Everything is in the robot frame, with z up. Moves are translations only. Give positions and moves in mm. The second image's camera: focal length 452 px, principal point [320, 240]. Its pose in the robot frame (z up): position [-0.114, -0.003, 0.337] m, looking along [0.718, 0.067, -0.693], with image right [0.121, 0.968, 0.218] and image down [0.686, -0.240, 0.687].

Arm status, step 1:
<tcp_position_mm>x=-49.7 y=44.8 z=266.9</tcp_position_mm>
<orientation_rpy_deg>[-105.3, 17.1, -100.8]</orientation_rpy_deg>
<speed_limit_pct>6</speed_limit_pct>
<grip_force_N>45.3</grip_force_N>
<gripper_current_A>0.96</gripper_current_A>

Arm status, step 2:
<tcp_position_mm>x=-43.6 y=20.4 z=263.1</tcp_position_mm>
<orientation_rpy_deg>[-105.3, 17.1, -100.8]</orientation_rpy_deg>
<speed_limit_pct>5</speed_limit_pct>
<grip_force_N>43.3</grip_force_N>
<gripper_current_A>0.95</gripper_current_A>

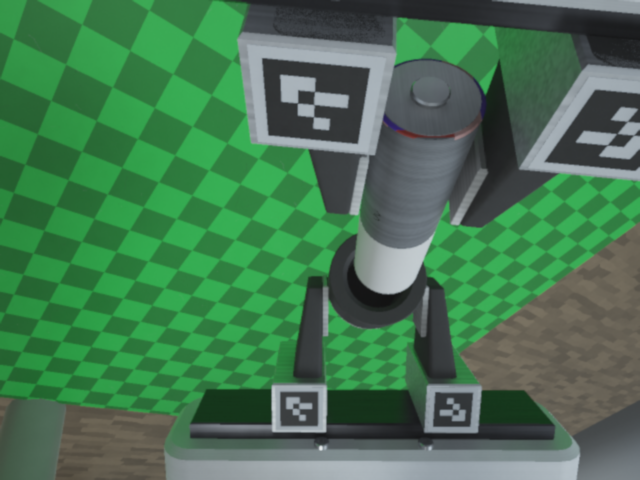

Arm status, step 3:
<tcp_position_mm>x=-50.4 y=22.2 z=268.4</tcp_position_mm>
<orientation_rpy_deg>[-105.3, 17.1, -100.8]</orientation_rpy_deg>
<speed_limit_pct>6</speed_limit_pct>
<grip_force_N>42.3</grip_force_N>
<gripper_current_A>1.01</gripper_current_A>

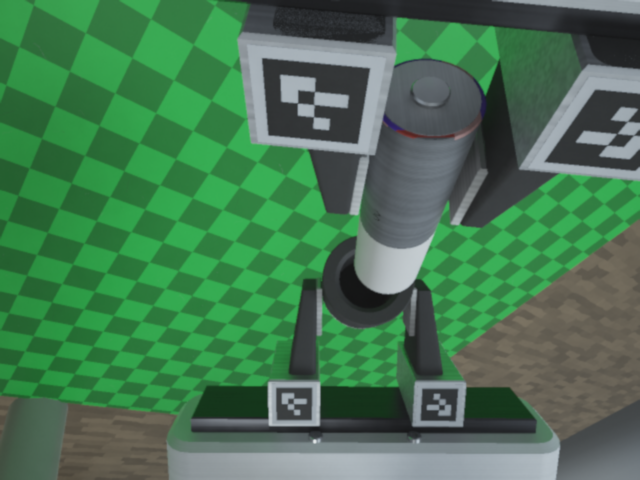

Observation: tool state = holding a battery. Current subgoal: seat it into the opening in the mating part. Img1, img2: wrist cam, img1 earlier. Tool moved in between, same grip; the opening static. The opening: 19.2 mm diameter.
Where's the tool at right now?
x=-50.4 y=22.2 z=268.4

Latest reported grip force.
42.3 N

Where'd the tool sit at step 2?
x=-43.6 y=20.4 z=263.1
